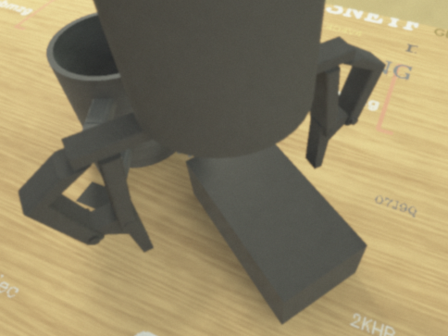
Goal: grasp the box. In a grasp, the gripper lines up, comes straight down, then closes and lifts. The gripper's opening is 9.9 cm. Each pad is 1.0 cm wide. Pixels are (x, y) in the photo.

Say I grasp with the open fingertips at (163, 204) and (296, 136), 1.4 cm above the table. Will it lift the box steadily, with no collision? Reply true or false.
true
